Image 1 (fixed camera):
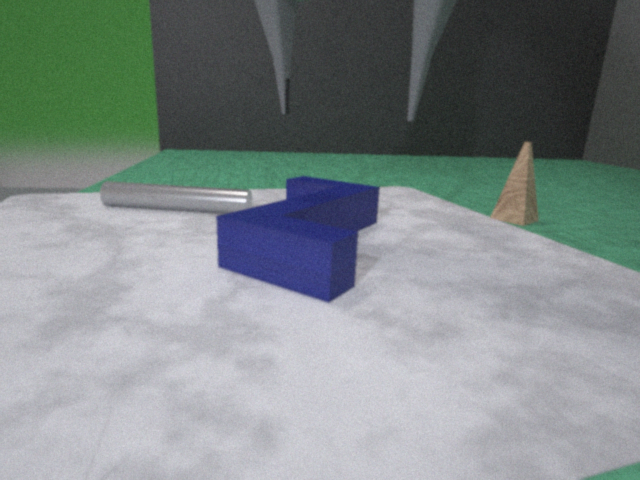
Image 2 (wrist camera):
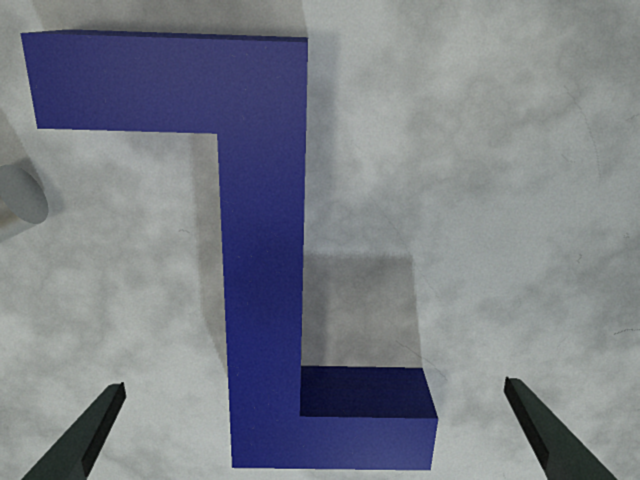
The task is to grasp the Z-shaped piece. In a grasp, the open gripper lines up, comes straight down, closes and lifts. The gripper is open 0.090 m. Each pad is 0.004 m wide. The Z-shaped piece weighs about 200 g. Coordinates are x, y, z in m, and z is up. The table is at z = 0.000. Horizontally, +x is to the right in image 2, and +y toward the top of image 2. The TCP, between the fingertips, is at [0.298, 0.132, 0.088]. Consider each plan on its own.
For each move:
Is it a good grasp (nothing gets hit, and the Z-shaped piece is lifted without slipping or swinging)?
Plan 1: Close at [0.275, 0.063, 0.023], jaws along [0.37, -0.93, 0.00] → No.
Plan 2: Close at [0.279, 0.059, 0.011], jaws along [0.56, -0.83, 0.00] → No.
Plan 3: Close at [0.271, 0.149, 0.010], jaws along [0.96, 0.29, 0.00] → Yes.
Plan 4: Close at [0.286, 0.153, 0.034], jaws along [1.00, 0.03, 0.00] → No.
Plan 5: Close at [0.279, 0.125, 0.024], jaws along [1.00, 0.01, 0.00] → Yes.
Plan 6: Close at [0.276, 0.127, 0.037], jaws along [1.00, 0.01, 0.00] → No.
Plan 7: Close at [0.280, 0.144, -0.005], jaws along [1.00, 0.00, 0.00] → No.
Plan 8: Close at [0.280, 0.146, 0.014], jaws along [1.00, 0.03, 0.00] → Yes.
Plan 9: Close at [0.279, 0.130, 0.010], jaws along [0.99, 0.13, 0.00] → Yes.
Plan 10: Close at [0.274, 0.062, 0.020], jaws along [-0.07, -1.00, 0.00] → No.
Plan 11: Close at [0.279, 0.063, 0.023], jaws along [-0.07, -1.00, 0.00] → No.
